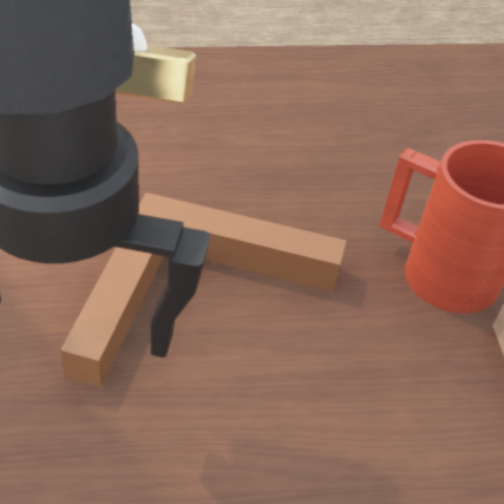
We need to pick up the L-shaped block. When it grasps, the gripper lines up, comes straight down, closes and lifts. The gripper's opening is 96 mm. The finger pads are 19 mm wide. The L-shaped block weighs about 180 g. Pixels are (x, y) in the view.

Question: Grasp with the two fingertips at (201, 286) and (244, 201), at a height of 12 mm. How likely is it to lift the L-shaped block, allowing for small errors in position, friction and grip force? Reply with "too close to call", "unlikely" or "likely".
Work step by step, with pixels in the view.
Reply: Way in: clear.
The fingers overlap it by 17 mm from their tips.
Width at the pads: 25 mm
Once gripped, the pads press on it head-on.
Weight: about 180 g
Center of mass: (184, 265), 41 mm horizontally from the middle of where it's gripped
The pads can hold that.
Answer: likely
